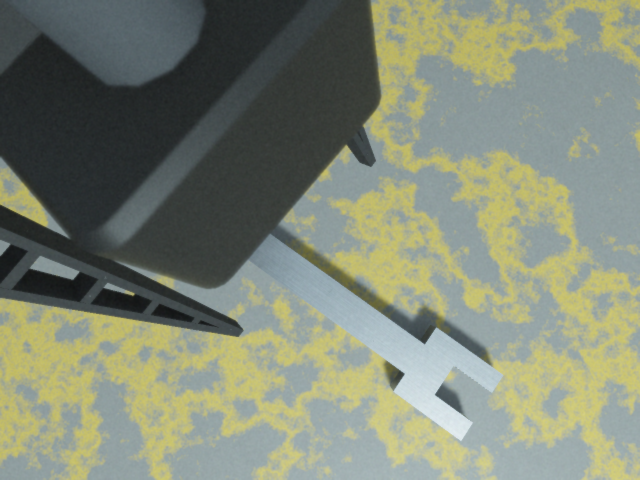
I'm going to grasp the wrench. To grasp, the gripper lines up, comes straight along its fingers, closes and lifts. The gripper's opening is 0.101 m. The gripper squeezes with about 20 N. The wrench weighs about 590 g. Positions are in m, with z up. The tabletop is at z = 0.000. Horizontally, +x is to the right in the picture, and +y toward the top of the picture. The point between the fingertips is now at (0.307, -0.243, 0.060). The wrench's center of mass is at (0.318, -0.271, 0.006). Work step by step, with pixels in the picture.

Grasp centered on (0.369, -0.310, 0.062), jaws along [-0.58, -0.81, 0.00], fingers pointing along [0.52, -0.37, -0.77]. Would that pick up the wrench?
Open fingertips: (372, 474) and (491, 295)
Their height above the table: 0.062 m
Way in: clear.
Between the pads: nothing. They close 0.061 m short of it.
Answer: No.
